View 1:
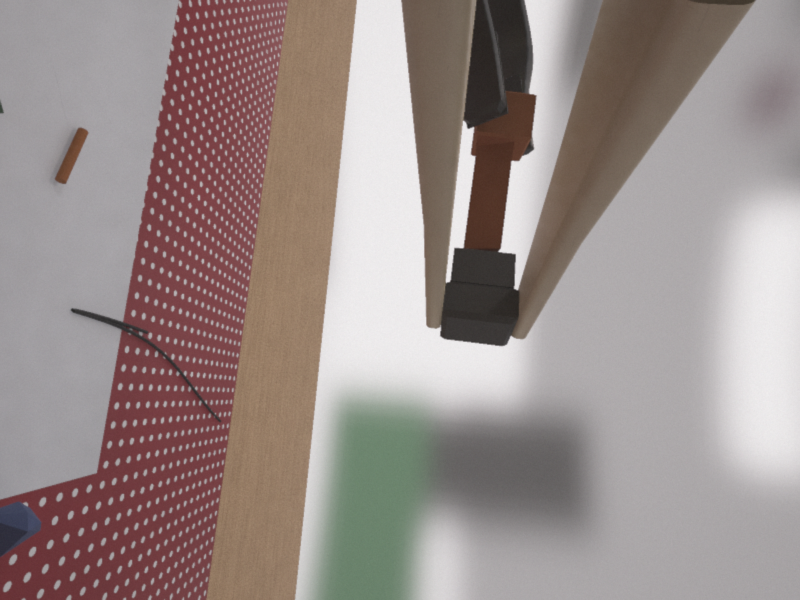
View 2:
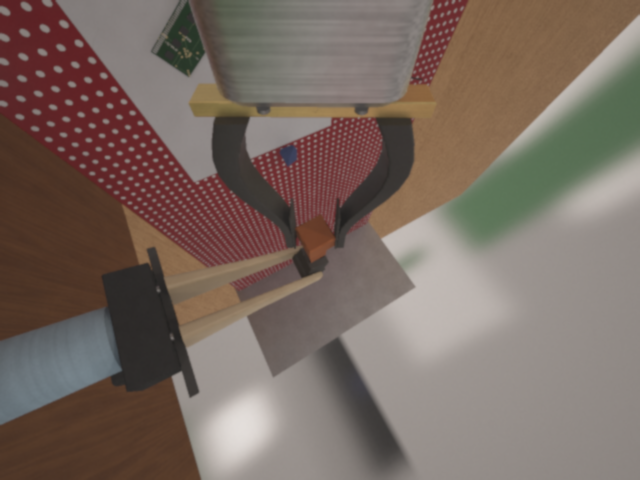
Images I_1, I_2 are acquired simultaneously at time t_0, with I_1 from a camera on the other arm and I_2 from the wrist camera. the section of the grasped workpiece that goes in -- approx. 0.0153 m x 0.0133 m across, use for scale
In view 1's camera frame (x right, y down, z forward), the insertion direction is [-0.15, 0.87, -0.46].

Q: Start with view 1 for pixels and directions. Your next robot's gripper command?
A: Swing the grasped workpiece's rear end 3 deg left and 21 deg to the far side, pivoting on its tip. Twist it 3 deg clockwise, as seen from its rear end. Move the grasped workpiece 1.3 mm left and 1.2 mm to the far side. Then push it straight in.
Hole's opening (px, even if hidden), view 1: (481, 264)
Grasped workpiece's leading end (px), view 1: (486, 251)
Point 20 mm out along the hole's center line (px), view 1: (485, 222)
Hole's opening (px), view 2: (314, 255)
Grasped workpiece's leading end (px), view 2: (316, 254)
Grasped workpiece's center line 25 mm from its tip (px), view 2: (315, 247)
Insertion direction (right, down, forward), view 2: [-0.31, 0.47, 0.83]
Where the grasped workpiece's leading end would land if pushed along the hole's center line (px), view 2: (314, 256)
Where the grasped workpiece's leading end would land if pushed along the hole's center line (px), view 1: (485, 262)

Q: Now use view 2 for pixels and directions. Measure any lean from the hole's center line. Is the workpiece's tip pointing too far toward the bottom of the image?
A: No

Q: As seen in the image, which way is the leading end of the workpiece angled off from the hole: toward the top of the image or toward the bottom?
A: top
